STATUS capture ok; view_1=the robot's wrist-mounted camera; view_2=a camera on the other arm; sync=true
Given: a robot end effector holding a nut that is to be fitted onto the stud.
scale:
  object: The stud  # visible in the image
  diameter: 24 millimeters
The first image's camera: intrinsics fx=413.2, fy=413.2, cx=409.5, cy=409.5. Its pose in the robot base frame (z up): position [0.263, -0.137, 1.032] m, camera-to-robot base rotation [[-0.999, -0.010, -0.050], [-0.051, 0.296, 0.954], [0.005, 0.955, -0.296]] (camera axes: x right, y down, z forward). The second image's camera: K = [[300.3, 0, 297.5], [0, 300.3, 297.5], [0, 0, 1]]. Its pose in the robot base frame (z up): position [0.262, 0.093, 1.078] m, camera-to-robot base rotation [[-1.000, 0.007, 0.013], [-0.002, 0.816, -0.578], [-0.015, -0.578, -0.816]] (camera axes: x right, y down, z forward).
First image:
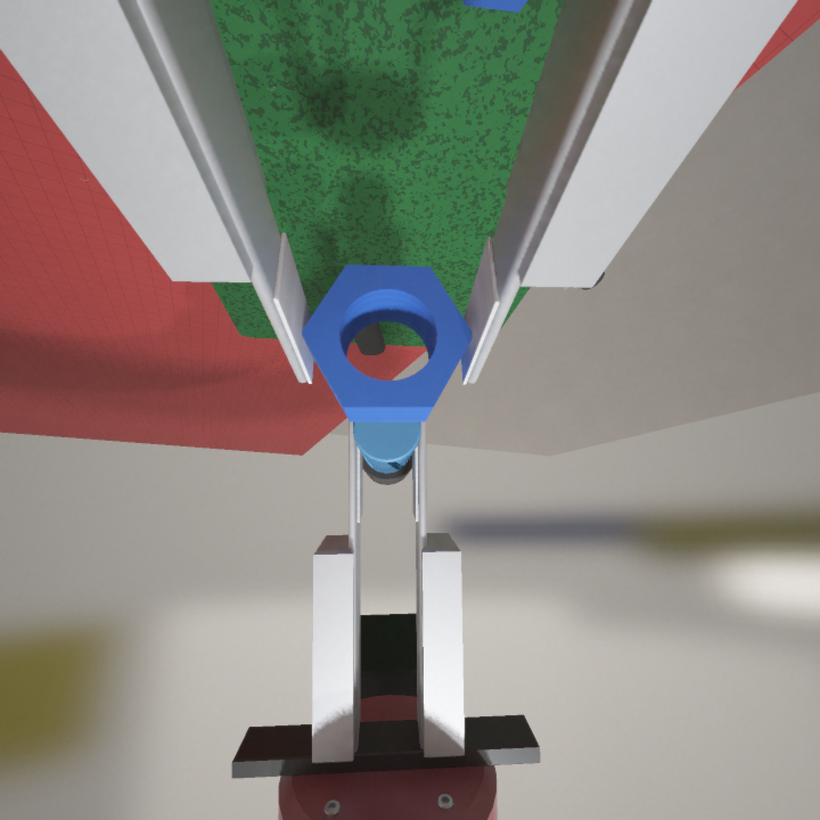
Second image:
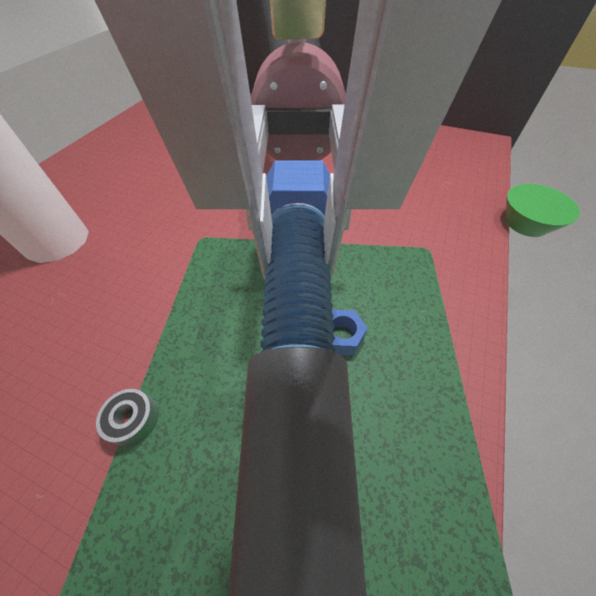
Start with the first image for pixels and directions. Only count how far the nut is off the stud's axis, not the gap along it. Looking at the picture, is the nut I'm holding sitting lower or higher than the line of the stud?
higher

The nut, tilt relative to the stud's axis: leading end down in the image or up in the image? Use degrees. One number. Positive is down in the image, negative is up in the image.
0
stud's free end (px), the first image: (387, 427)
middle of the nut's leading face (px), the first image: (387, 359)
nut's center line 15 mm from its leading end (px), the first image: (388, 341)
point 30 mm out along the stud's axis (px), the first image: (386, 408)
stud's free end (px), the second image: (297, 224)
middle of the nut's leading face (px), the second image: (298, 222)
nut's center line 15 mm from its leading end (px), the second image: (298, 200)
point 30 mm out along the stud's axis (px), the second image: (297, 175)
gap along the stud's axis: 18.4 mm
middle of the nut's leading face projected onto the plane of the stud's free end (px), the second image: (298, 252)
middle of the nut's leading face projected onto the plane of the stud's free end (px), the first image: (387, 377)

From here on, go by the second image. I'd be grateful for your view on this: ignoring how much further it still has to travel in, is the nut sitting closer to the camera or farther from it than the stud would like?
farther

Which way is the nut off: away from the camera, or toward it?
away
